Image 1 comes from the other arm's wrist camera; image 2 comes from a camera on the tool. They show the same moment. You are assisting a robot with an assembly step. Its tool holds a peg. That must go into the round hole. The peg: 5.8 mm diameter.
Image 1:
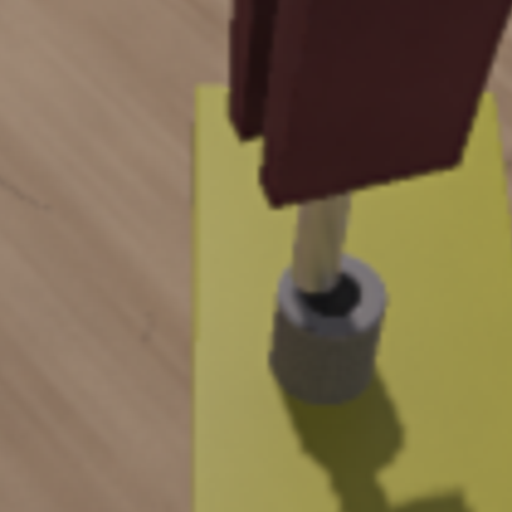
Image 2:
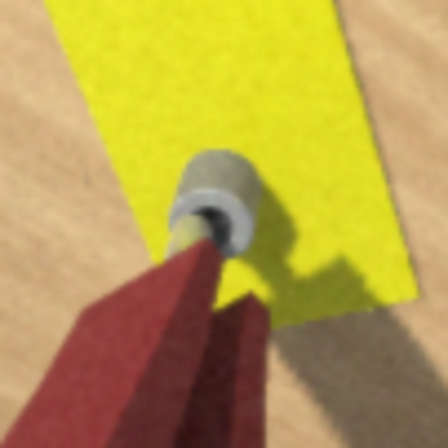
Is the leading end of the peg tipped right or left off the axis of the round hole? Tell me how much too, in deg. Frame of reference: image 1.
0°
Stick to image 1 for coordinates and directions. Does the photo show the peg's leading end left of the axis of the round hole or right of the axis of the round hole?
Left
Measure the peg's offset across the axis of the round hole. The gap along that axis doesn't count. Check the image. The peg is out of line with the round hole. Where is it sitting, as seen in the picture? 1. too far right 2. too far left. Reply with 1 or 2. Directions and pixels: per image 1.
2
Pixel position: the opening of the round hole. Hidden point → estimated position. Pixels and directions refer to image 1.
[332, 292]
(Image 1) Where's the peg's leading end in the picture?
[314, 278]
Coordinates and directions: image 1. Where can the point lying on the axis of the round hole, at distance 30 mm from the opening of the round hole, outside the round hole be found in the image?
[359, 120]
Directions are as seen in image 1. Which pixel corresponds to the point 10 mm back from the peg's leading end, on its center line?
[321, 224]
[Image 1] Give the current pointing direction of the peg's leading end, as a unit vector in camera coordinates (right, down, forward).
[0.04, 0.64, 0.77]
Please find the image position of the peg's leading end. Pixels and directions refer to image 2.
[193, 229]
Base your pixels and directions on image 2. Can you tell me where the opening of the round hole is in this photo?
[210, 227]
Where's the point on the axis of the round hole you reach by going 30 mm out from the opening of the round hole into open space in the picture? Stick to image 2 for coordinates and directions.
[183, 336]
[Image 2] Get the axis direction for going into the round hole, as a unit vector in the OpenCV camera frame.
[0.00, -0.56, 0.83]
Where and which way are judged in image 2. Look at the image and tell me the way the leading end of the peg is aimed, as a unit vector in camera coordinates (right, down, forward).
[0.00, -0.56, 0.83]
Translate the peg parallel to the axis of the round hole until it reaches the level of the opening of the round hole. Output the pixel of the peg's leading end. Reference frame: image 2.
[194, 225]
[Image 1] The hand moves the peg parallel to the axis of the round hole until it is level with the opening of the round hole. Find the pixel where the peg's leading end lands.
[313, 284]
